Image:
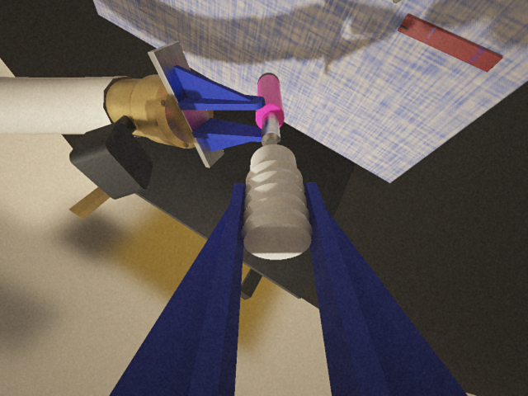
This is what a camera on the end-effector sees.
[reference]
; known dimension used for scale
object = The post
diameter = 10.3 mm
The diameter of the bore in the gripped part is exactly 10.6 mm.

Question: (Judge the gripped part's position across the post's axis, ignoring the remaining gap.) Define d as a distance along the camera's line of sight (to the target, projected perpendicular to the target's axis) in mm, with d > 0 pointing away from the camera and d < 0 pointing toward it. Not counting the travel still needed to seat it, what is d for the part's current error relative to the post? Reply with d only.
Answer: -5
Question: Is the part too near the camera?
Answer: Yes
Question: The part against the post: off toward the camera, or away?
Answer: toward the camera
